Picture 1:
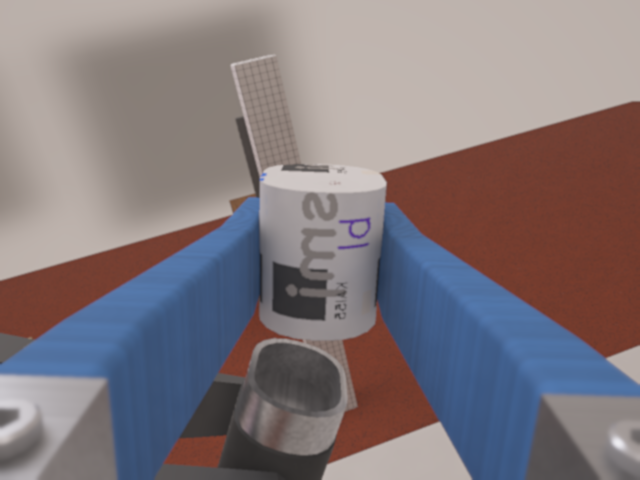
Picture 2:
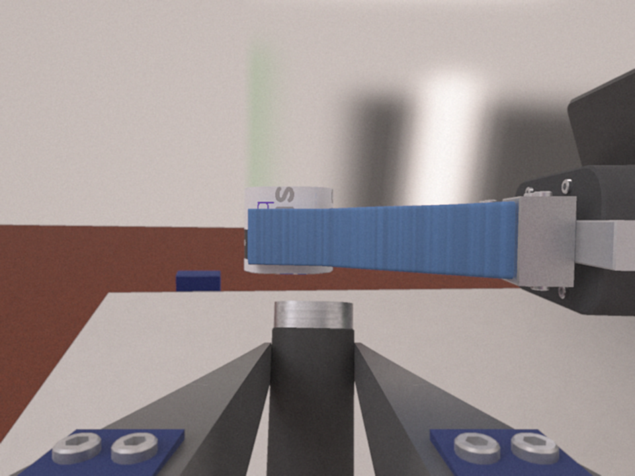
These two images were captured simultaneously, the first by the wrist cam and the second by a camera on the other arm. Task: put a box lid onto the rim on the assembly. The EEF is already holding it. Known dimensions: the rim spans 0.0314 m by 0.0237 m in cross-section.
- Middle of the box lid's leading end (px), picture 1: (317, 306)
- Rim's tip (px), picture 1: (299, 373)
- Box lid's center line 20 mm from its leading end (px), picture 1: (320, 230)
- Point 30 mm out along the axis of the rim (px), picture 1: (336, 259)
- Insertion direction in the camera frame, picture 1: [-0.29, 0.92, 0.27]
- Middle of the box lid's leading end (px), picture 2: (289, 269)
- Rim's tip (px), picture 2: (313, 303)
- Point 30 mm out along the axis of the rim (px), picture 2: (315, 230)
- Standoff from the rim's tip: 13.4 mm
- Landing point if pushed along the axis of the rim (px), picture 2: (288, 302)
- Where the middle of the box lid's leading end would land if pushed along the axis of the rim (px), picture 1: (302, 352)

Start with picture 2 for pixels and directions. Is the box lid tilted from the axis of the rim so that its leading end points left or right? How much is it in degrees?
1° right

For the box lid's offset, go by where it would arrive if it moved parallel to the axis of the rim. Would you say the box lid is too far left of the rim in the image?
Yes

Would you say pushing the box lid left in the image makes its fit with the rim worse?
Yes

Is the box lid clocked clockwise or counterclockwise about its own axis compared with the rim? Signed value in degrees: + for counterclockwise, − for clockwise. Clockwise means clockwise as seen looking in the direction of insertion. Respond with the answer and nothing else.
0

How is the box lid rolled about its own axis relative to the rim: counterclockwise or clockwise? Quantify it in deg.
0°

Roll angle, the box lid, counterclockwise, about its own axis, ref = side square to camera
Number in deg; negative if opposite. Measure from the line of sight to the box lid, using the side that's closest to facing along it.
-9

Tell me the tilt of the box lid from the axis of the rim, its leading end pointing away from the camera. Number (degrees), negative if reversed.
14

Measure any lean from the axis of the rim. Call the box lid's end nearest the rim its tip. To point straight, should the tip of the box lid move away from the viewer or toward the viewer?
toward
